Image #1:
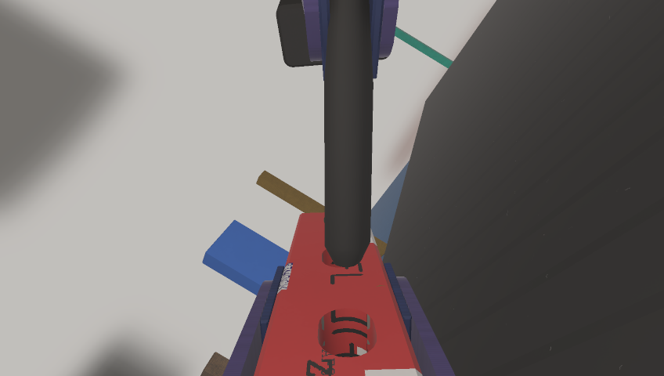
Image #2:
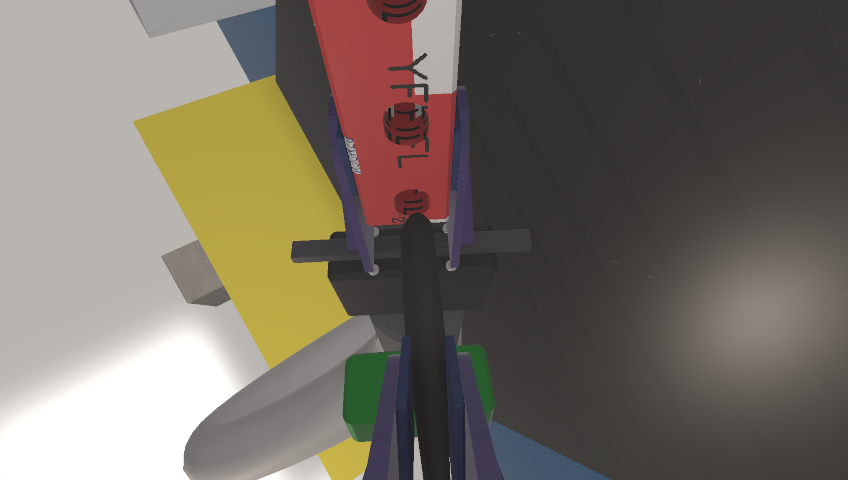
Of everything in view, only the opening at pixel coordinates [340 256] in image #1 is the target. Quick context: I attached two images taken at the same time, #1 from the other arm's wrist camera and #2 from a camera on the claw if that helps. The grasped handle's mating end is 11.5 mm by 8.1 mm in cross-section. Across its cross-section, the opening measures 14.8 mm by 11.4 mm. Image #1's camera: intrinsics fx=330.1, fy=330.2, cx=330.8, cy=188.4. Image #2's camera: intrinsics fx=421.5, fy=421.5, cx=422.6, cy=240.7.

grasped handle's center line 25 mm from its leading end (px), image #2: (421, 297)
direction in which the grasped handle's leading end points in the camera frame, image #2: [-0.08, -0.83, 0.56]
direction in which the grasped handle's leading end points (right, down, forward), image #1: [0.00, 0.99, 0.15]
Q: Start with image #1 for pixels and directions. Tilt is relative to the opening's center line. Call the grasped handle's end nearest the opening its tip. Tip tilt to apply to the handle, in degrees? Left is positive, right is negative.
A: -1.5°
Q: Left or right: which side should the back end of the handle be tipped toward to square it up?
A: Left
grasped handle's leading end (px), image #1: (347, 261)
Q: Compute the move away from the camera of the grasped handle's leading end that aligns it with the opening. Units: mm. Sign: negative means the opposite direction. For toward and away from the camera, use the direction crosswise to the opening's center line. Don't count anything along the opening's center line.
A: 26
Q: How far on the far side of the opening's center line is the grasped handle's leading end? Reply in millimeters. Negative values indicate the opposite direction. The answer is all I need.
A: -26
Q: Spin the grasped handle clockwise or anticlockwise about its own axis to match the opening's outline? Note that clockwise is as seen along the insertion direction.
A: anticlockwise
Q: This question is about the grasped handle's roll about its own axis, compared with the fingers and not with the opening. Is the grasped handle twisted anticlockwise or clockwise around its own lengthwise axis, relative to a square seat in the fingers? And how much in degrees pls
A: clockwise, 28.8°
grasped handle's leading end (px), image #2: (415, 219)
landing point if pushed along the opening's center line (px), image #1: (348, 307)
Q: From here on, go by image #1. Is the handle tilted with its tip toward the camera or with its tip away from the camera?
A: It's tilted 4.9° with its tip toward the camera.
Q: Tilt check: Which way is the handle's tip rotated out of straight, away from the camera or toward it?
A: The tip is rotated 4.9° toward the camera.
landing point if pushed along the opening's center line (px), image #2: (413, 188)
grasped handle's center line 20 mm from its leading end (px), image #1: (348, 167)
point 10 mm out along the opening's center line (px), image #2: (407, 156)
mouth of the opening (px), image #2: (406, 125)
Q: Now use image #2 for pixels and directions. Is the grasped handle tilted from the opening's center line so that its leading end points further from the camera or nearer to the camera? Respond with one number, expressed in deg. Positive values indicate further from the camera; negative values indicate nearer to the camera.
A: 4.9
